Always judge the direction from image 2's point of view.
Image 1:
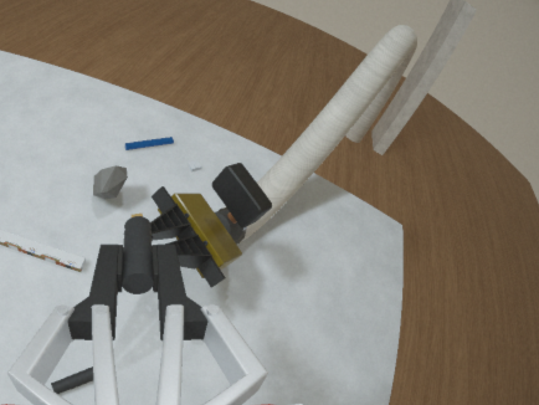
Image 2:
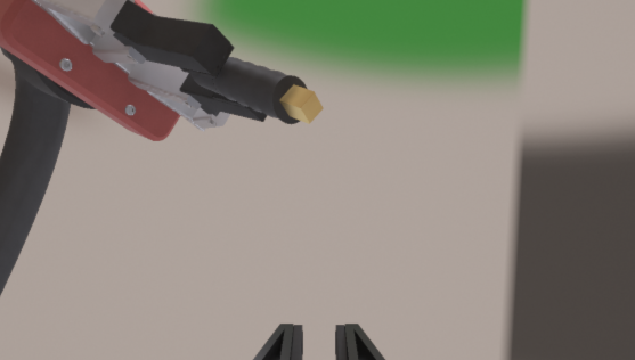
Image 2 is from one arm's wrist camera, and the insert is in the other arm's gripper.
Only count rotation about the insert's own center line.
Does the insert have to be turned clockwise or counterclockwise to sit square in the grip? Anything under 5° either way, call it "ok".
Counterclockwise

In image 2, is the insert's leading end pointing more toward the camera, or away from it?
Toward

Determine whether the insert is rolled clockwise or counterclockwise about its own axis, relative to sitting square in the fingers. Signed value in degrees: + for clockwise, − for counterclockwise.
+10
